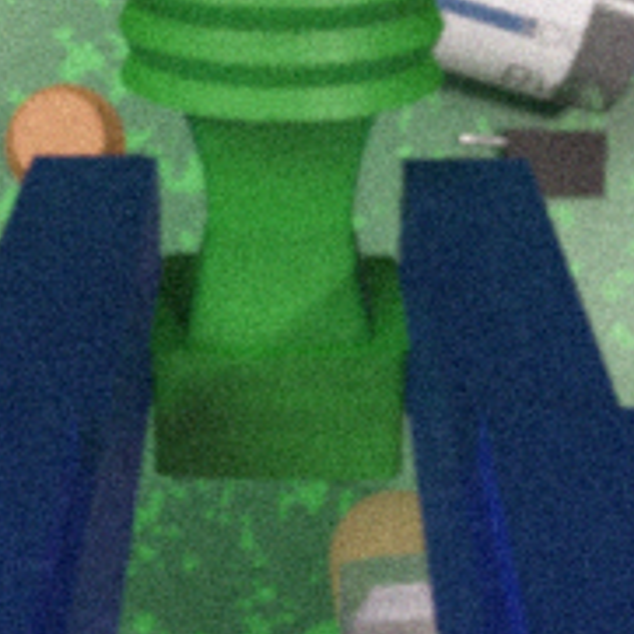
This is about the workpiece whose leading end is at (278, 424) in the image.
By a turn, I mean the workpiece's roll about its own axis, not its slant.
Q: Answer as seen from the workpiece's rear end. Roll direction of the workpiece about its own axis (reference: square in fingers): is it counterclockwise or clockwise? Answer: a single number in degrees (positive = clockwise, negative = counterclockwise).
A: 0
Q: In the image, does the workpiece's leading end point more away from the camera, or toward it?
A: away
